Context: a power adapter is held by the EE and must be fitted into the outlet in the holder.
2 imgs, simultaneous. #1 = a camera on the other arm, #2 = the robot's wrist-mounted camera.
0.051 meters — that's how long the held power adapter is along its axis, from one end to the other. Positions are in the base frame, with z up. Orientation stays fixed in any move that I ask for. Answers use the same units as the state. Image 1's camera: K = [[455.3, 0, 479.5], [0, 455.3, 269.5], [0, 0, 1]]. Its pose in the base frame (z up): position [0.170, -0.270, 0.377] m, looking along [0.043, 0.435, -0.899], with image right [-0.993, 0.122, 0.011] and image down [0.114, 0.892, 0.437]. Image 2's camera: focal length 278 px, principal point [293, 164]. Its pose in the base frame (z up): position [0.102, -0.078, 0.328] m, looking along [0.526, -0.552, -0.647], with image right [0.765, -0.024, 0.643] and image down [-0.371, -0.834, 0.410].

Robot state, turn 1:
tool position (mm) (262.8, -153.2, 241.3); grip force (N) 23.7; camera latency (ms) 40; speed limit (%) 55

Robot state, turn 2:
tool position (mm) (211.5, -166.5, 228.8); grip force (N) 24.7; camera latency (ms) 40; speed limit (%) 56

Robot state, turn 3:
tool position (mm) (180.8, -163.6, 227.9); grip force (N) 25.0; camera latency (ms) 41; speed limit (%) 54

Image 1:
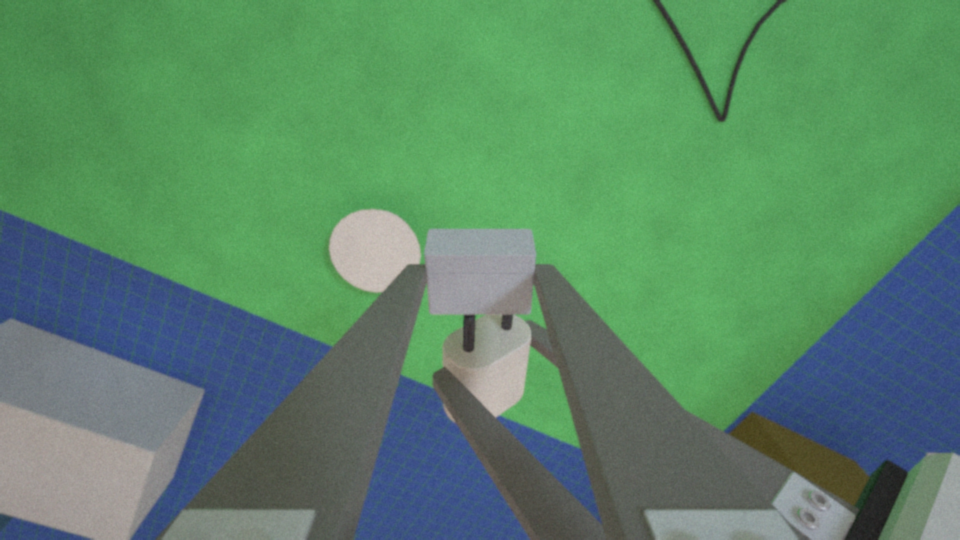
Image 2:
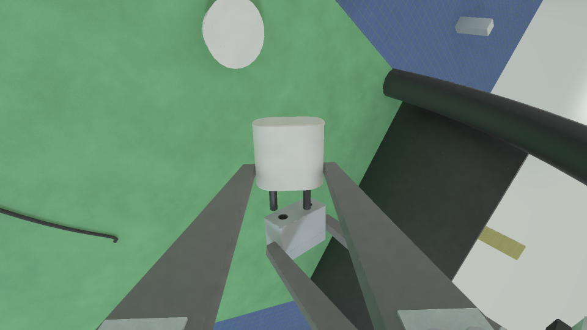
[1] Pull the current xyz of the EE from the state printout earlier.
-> (180.8, -163.6, 227.9)

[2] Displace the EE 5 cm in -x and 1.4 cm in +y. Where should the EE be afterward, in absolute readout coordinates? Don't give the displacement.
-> (130.8, -149.6, 227.9)

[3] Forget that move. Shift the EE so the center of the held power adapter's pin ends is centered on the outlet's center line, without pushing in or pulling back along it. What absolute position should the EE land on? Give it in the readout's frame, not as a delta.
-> (184.4, -164.0, 228.2)
